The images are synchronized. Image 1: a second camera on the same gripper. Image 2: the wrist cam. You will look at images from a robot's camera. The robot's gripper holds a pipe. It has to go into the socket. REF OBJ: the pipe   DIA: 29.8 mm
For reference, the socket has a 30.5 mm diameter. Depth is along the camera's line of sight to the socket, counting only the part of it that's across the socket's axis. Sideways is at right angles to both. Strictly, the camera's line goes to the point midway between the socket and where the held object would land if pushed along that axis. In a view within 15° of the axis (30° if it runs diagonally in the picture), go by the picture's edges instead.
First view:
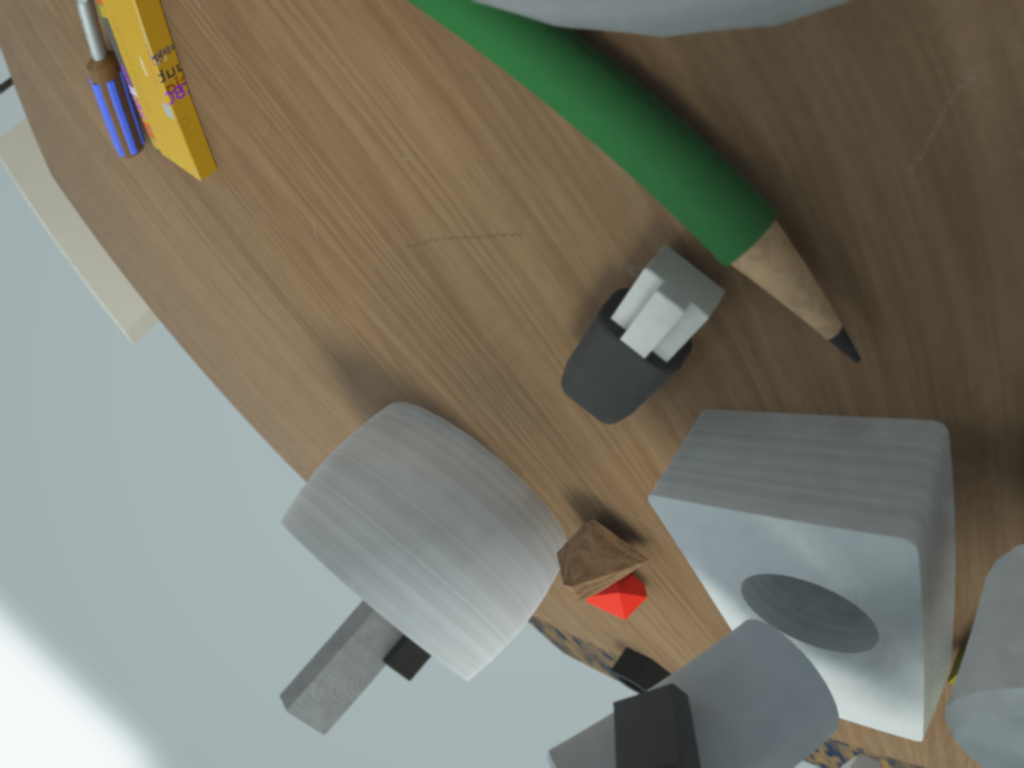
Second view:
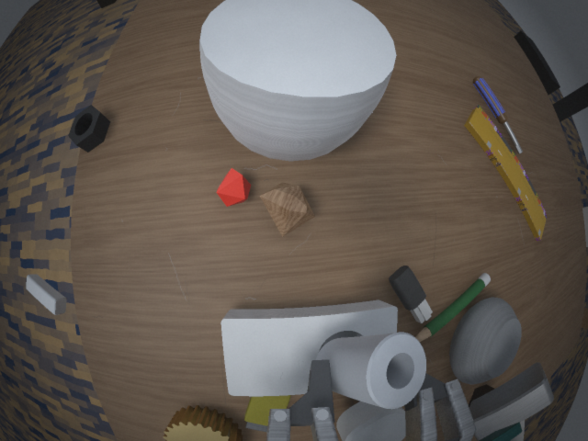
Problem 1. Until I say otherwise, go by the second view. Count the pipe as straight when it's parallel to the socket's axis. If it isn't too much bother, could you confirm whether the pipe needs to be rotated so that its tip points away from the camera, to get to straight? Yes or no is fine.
No

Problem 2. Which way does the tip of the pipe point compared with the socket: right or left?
Left

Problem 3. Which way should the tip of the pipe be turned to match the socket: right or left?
Right

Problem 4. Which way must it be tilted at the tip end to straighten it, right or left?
right

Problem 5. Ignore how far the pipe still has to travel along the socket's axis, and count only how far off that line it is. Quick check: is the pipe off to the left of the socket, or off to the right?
It's off to the left.

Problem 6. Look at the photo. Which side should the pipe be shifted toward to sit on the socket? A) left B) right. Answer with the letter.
B

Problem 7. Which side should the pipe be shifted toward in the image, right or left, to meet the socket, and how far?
Right, 4.4 mm
